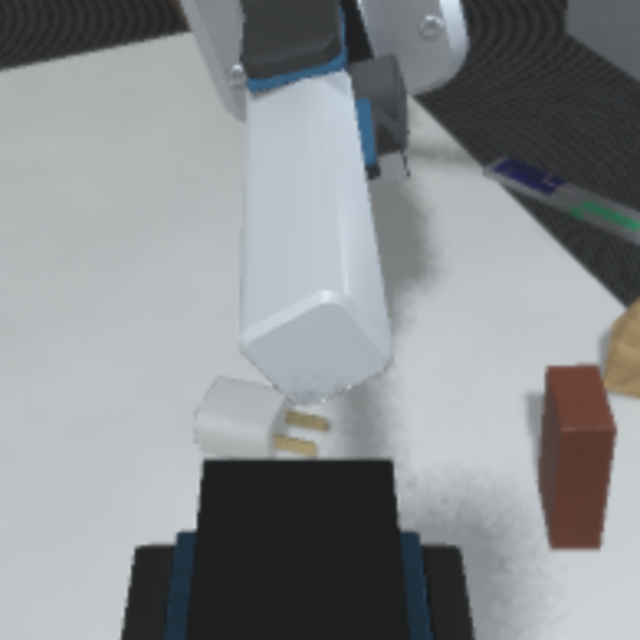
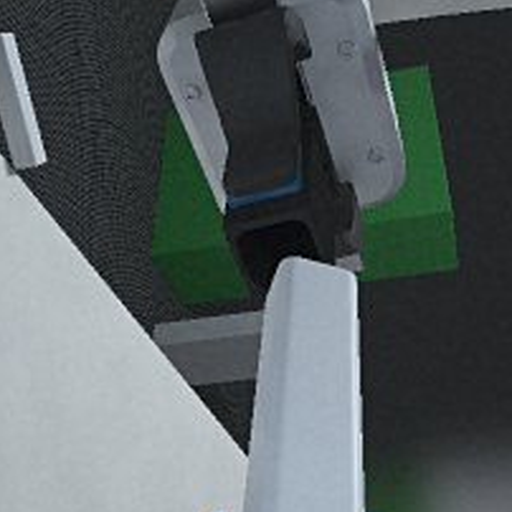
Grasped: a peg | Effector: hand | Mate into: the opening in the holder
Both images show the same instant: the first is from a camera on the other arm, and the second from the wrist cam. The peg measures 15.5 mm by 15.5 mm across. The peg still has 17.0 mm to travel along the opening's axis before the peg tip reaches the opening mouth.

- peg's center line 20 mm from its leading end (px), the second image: (307, 364)
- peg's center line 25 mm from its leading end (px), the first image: (309, 235)
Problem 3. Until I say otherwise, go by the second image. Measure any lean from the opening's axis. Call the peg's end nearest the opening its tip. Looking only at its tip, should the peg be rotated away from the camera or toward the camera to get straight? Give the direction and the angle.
Away from the camera, 2°
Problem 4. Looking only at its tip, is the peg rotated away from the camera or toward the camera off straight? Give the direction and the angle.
Toward the camera, 2°
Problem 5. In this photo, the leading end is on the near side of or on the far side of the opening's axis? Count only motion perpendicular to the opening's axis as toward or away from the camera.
near side
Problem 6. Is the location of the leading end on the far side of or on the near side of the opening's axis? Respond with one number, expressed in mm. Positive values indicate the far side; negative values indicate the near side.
-4.7
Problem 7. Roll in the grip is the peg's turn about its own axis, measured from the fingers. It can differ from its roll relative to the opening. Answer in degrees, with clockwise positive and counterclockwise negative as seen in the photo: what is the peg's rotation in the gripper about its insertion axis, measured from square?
+17°
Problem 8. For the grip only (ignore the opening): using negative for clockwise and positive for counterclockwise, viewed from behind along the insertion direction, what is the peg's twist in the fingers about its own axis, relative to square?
-17°
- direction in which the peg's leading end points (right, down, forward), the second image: [0.05, -0.61, 0.79]
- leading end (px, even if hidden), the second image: (310, 289)
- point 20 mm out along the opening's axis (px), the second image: (275, 315)
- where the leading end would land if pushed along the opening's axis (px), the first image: (319, 469)
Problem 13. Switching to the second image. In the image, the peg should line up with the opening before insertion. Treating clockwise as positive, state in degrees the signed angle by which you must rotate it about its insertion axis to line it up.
-34°
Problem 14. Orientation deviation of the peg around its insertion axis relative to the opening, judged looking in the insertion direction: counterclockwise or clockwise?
clockwise
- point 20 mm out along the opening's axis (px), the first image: (297, 383)
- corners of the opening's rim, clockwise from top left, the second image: (231, 234), (305, 216), (326, 276), (255, 292)
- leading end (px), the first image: (317, 356)
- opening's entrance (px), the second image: (279, 255)
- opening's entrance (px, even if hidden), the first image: (297, 515)
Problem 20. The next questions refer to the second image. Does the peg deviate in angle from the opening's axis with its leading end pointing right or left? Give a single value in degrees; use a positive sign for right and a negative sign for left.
1
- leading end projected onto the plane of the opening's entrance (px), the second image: (310, 239)
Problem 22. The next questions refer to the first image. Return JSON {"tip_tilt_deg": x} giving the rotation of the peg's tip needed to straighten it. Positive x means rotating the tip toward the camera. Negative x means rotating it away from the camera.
{"tip_tilt_deg": -2}
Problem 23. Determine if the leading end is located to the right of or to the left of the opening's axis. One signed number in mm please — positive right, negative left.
2.4
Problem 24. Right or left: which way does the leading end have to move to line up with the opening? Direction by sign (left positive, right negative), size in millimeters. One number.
2.4
